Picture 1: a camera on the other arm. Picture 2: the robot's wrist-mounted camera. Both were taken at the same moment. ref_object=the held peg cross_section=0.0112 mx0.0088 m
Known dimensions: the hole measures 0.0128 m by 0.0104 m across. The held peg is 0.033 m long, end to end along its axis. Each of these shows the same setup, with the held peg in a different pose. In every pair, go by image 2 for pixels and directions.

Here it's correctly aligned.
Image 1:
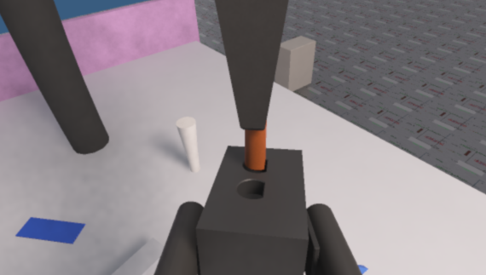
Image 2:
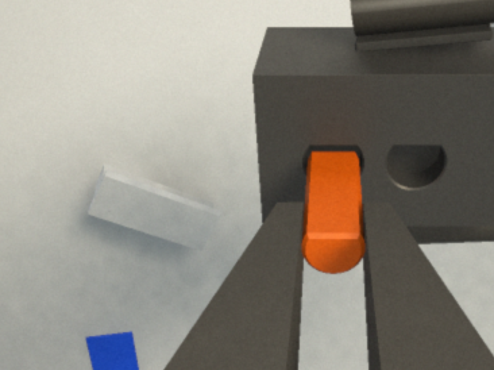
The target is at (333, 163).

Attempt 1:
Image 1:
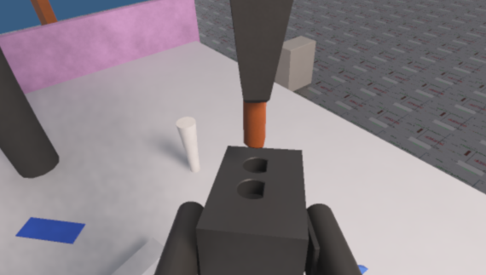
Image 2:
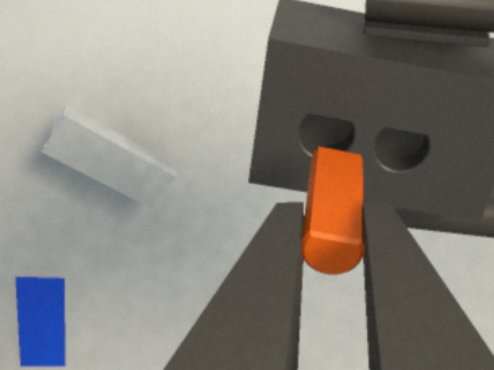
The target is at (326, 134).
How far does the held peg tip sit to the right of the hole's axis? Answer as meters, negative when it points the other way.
0.0024

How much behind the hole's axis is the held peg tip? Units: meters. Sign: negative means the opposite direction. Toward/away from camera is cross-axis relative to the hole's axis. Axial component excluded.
0.0007

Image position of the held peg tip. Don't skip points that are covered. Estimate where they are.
(336, 161)

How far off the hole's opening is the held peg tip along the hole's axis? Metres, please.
0.0121 m

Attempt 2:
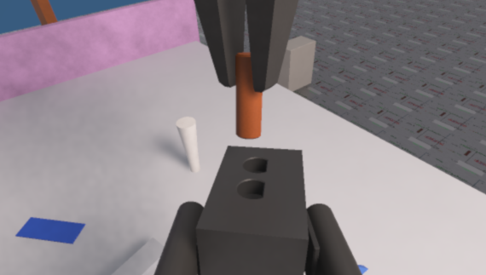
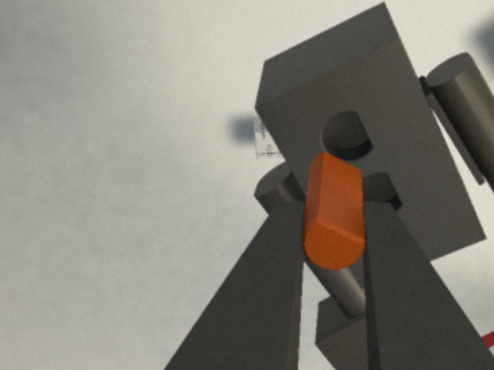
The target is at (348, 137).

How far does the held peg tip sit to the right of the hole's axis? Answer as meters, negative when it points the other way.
-0.0036

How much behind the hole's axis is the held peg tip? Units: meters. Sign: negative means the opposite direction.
0.0014

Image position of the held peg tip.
(335, 171)

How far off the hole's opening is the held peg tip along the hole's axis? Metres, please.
0.0143 m

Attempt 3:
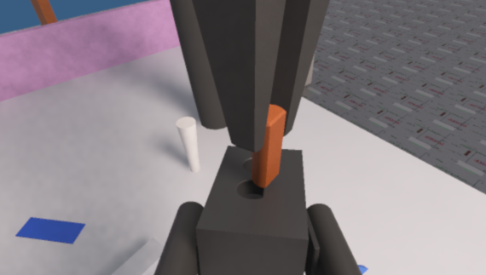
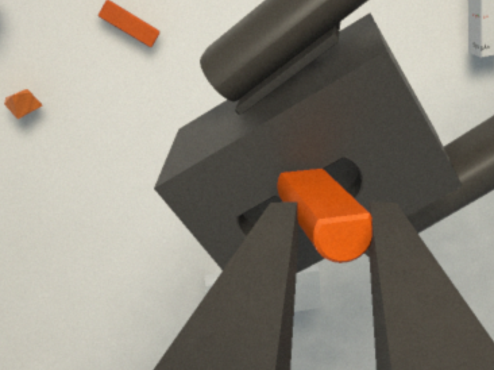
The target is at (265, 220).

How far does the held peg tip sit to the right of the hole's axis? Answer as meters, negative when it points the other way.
0.0077

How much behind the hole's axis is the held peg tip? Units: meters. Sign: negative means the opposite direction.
-0.0106

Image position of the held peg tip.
(301, 183)

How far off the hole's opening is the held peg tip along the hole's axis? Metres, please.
0.0017 m

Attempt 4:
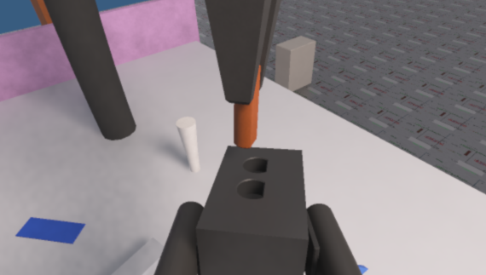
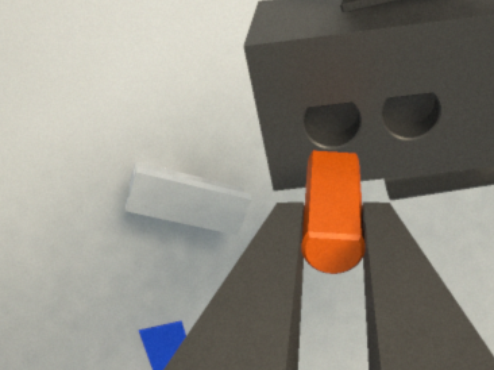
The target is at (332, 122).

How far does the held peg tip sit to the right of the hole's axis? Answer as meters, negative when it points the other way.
0.0002

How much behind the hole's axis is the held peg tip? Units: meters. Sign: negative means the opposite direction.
0.0050

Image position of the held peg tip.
(333, 163)

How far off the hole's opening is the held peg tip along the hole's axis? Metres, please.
0.0103 m
